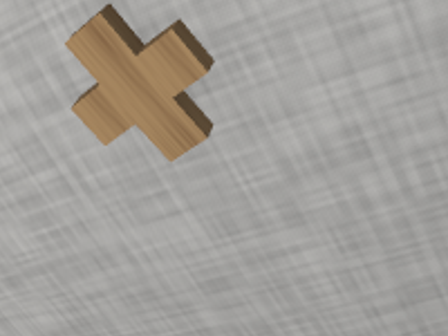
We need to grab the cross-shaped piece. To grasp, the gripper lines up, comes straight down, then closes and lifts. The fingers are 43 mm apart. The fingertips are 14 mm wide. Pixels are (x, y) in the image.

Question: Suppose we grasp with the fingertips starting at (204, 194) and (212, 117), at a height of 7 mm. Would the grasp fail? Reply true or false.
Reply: true
